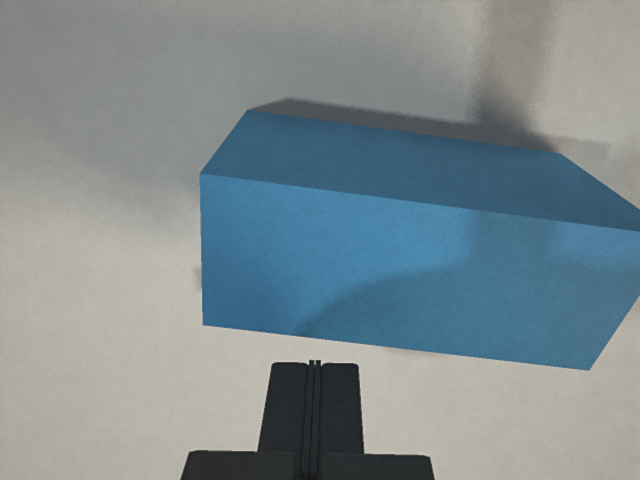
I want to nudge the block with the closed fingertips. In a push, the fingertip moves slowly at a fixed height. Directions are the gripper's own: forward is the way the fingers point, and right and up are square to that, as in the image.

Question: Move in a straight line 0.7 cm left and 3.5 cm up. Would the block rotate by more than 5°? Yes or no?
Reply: Yes

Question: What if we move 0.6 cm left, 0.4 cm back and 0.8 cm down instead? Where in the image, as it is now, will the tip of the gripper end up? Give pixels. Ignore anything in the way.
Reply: (292, 413)
